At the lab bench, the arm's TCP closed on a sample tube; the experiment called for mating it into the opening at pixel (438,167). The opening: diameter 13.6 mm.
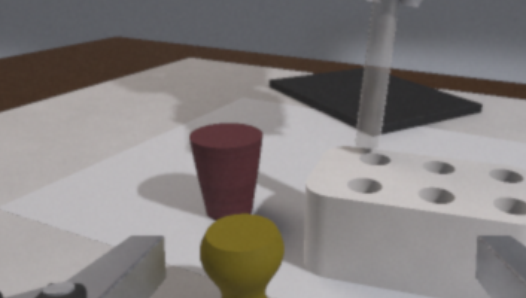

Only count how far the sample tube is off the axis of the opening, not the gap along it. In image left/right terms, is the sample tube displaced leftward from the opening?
Yes
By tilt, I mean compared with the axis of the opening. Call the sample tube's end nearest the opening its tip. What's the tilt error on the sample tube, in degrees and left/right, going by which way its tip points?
3° left
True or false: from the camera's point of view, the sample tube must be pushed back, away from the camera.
False
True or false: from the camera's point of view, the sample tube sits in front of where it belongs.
False
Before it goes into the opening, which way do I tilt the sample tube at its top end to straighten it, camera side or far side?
Camera side
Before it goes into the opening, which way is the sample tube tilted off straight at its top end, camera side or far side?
Far side
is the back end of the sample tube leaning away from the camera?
yes
